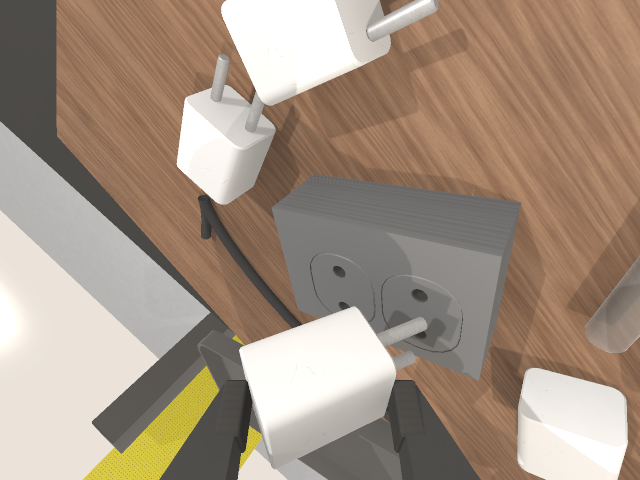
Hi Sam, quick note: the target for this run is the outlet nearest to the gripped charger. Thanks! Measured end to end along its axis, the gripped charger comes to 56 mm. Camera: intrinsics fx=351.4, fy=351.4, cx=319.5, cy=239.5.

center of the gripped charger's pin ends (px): (418, 340)
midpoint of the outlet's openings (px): (419, 315)
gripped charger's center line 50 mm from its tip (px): (276, 400)
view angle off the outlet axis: 50°
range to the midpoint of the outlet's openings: 13.0 cm
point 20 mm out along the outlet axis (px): (396, 359)
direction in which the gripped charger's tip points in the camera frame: [0.91, -0.26, 0.33]
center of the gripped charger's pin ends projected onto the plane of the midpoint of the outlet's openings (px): (426, 323)
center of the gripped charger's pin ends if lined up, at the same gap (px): (410, 331)

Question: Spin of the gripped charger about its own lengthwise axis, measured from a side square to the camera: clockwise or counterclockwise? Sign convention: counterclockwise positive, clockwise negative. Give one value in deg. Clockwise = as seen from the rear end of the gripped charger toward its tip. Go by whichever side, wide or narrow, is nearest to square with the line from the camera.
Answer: 26

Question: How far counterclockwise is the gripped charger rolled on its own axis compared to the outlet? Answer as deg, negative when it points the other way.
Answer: -10

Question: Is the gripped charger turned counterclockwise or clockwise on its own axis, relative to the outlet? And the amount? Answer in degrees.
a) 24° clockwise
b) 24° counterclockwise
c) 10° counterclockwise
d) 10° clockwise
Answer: d

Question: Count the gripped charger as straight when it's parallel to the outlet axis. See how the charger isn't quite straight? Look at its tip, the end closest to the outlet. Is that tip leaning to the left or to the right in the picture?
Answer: Right

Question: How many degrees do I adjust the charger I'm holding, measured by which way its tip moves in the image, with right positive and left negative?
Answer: -33°

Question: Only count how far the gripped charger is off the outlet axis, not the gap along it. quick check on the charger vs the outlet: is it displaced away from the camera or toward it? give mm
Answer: away from the camera, 2.3 mm

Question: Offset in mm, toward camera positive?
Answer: -2.3 mm
